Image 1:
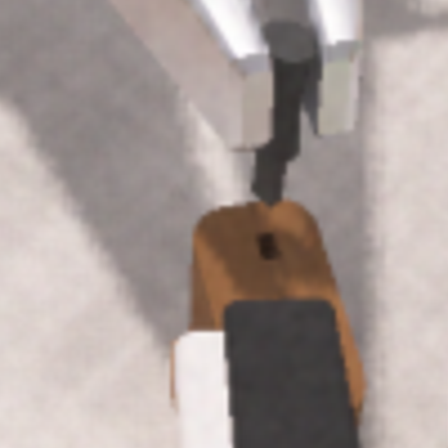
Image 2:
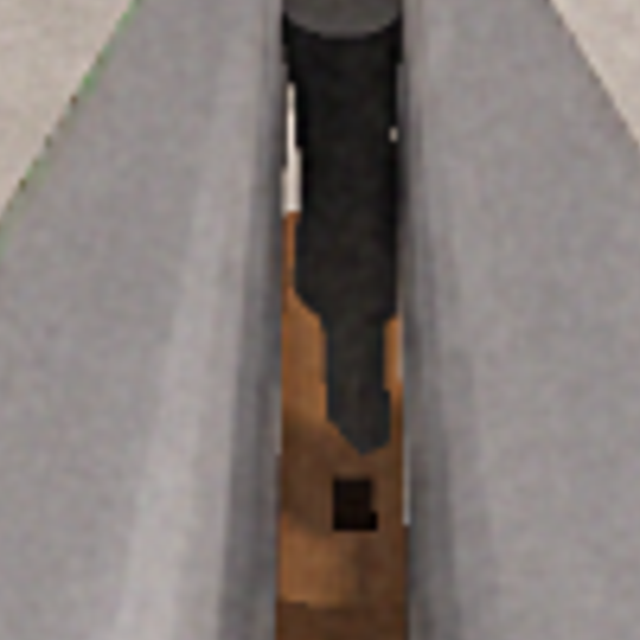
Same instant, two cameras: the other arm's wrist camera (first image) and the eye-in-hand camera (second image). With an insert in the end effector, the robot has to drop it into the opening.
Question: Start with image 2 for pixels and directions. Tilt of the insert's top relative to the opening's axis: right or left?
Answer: left
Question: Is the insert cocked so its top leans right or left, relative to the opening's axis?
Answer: left
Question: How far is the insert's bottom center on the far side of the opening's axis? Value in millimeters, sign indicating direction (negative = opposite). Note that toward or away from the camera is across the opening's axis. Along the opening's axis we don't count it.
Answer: -2.3
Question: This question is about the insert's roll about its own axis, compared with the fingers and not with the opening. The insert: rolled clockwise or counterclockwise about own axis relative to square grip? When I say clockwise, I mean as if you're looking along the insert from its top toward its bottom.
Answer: counterclockwise
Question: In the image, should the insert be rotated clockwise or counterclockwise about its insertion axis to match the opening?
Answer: clockwise
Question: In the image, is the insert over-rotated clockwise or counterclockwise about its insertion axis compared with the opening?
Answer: counterclockwise
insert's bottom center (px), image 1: (266, 196)
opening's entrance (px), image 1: (267, 246)
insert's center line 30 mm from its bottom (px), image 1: (285, 58)
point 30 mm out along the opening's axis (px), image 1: (279, 116)
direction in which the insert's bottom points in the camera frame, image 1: [-0.06, 0.49, 0.87]
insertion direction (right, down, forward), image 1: [-0.02, 0.48, 0.87]
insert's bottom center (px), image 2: (358, 431)
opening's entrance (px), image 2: (354, 503)
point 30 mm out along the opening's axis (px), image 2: (356, 146)
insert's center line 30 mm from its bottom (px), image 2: (340, 45)
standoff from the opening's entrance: 9.0 mm
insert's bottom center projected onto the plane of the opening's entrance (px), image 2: (357, 530)
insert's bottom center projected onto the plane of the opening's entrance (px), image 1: (262, 234)
